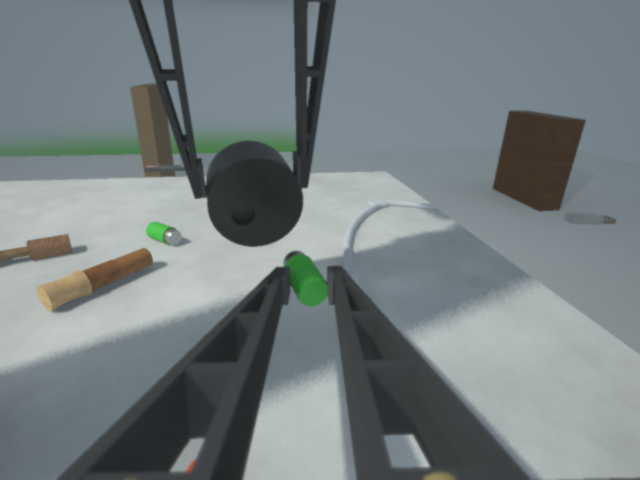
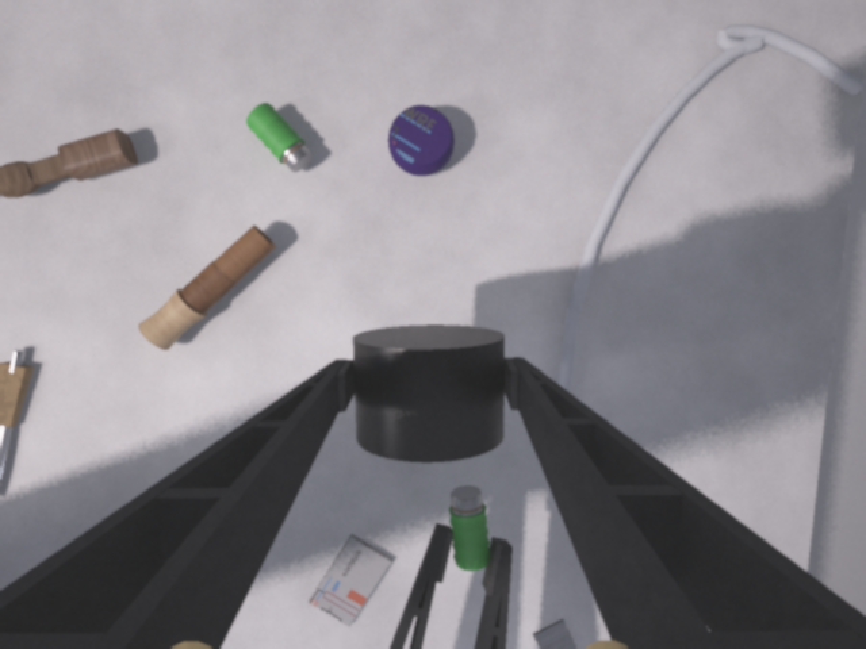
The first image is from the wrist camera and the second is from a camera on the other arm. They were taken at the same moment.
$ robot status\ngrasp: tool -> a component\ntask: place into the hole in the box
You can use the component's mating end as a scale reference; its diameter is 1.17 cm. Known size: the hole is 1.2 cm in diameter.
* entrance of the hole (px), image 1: (243, 215)
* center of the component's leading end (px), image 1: (294, 260)
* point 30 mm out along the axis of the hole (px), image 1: (250, 243)
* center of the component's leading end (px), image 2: (465, 492)
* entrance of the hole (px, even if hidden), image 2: (408, 428)
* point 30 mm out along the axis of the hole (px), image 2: (410, 511)
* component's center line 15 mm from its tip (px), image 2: (469, 529)
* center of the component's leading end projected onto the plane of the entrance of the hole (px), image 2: (465, 416)
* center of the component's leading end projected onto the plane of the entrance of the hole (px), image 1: (282, 232)
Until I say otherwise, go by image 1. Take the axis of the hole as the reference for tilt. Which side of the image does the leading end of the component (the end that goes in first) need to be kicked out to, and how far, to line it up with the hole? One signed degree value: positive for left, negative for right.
-5°
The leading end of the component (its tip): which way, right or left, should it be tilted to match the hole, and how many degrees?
Right, 5°
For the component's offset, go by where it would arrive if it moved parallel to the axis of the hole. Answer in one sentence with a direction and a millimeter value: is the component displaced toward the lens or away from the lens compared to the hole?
It is displaced 17.0 mm away from the lens.
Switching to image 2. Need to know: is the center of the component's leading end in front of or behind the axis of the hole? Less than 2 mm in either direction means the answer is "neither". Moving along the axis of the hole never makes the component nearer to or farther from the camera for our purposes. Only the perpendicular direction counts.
behind
